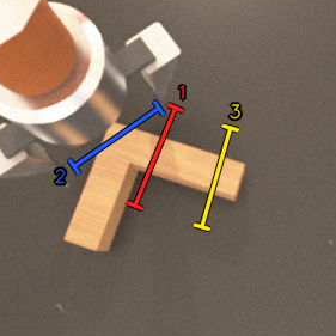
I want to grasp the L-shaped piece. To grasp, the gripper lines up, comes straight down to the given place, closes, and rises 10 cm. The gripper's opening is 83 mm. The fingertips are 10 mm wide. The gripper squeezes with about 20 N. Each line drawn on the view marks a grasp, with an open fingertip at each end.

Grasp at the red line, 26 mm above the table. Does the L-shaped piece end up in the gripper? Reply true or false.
true
